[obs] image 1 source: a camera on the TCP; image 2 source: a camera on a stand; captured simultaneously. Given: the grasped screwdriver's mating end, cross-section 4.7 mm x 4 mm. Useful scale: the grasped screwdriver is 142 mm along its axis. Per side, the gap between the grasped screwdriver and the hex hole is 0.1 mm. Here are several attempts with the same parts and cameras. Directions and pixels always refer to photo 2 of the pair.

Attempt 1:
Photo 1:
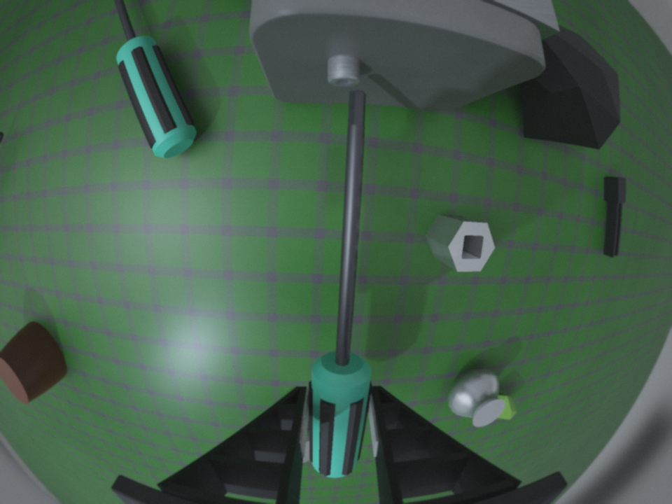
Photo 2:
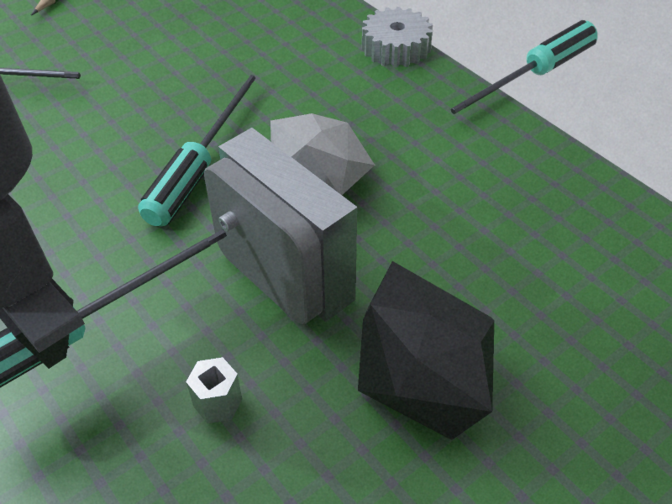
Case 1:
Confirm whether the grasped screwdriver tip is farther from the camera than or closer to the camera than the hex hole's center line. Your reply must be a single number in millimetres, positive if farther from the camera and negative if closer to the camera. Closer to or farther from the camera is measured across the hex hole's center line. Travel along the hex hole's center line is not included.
-1.4

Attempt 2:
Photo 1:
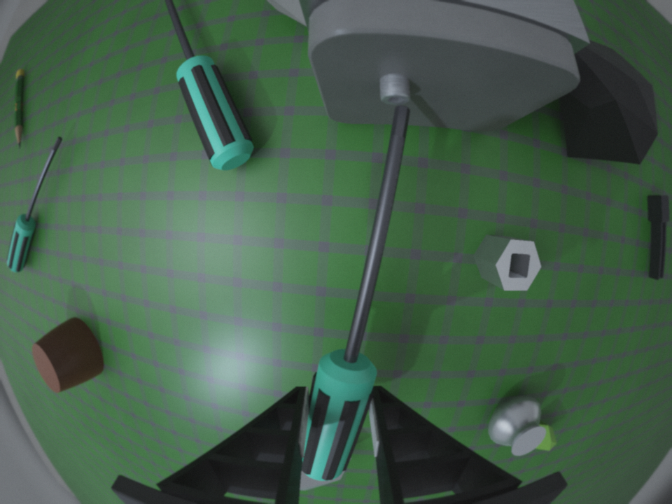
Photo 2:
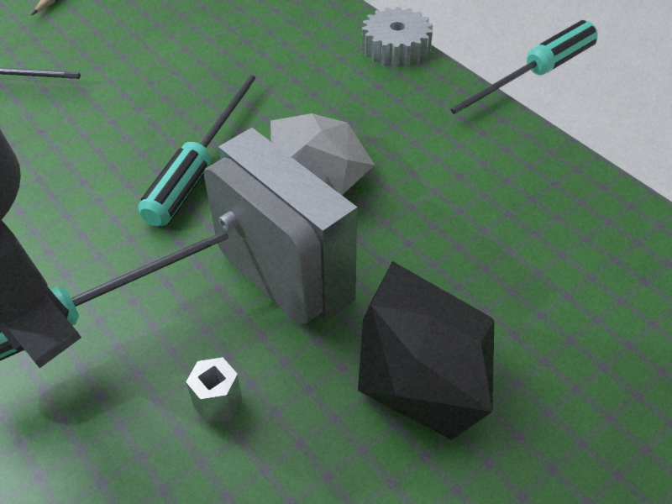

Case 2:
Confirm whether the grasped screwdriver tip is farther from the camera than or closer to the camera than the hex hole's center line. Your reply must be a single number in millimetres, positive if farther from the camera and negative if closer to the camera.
+1.7

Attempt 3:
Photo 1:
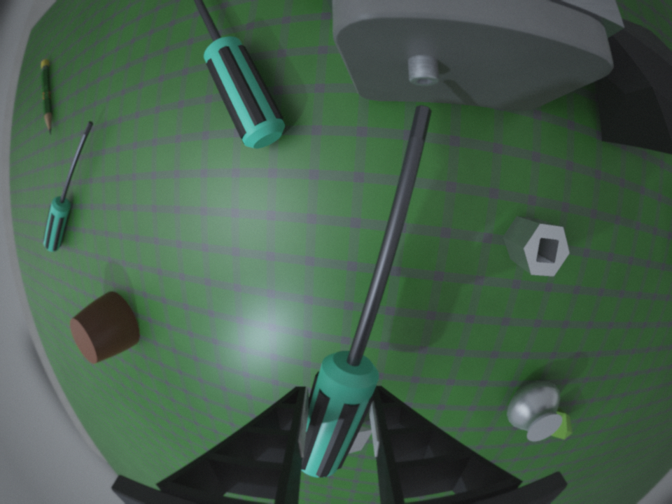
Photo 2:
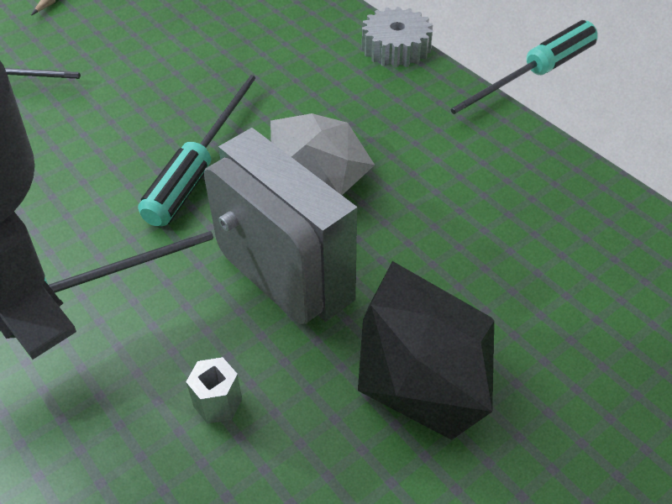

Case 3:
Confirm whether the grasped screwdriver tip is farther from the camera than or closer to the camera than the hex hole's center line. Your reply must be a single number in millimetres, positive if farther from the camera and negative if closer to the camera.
+1.9

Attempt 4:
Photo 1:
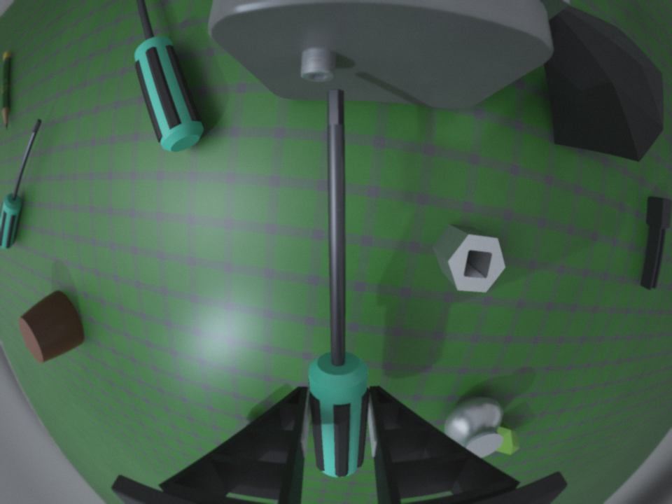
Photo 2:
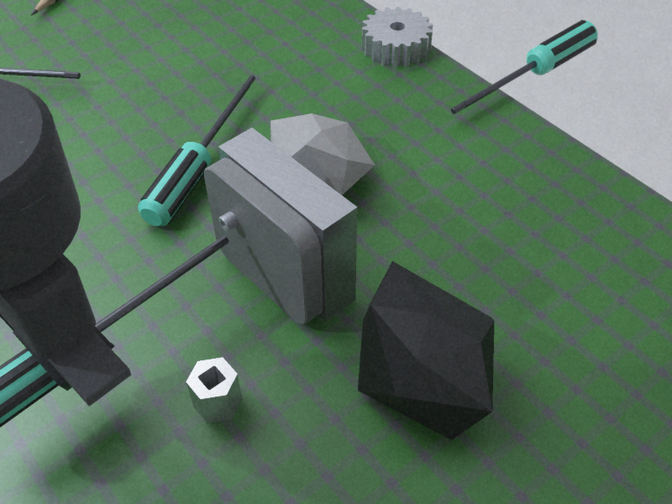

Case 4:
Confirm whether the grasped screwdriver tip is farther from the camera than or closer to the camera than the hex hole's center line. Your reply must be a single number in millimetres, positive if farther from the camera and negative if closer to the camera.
+2.2
